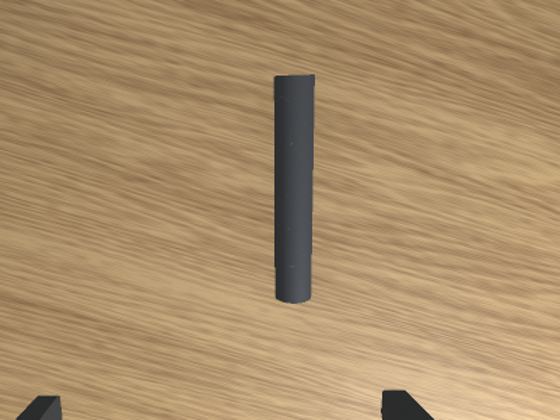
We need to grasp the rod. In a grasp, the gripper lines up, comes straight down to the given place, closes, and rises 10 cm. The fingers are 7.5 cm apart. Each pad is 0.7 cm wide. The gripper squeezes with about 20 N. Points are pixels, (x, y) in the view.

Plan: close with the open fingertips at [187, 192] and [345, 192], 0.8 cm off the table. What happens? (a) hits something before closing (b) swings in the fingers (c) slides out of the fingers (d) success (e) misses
d
